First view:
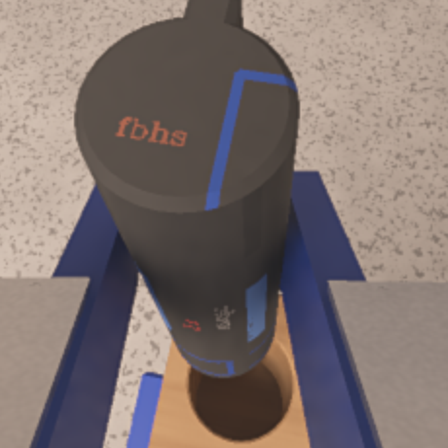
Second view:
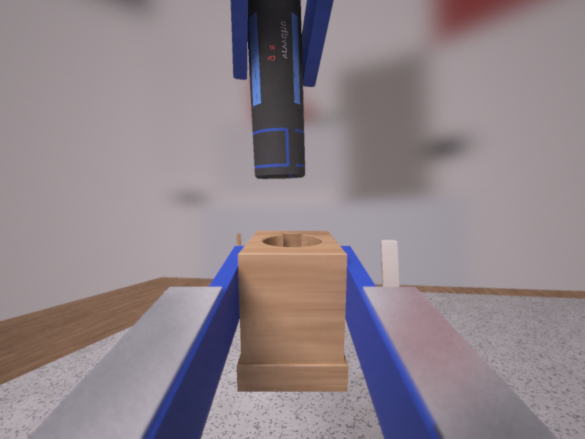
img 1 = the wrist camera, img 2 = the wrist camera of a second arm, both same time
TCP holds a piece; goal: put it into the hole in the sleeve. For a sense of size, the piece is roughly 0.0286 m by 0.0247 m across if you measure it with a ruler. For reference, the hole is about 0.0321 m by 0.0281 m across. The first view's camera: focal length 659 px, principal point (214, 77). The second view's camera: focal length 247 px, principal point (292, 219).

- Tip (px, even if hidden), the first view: (223, 322)
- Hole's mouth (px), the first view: (240, 380)
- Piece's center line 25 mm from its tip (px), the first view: (218, 293)
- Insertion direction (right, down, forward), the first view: [0.02, 0.54, 0.84]
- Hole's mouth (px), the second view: (292, 239)
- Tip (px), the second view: (280, 178)
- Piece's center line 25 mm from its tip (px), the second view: (278, 124)
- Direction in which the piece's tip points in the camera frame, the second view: [0.03, 0.99, 0.13]
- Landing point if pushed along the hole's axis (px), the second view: (280, 236)
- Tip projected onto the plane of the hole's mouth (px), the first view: (224, 346)
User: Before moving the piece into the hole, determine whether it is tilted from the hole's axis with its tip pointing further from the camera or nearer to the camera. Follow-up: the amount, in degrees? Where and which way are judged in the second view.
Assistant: 0°
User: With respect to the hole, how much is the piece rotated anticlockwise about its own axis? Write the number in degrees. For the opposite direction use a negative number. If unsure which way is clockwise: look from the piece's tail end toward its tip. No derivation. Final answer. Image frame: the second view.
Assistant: -1
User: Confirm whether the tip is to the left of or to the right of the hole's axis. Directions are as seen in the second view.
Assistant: Left
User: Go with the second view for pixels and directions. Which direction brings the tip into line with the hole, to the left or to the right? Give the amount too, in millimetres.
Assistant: 5.7 mm right
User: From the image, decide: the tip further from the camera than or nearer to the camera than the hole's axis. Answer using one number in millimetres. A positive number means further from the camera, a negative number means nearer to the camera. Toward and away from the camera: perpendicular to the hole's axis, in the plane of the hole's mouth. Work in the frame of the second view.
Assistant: +7.7
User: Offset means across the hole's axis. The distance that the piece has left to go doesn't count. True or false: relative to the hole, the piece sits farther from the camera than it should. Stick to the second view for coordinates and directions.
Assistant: True
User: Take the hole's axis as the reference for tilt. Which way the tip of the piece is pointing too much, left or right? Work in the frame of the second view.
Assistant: It points too much to the right.
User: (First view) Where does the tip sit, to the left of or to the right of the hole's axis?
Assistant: Left
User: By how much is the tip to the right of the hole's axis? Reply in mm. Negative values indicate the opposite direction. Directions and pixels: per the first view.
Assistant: -4.4
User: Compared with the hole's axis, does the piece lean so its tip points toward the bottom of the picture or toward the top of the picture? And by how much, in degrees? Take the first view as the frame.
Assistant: 0°
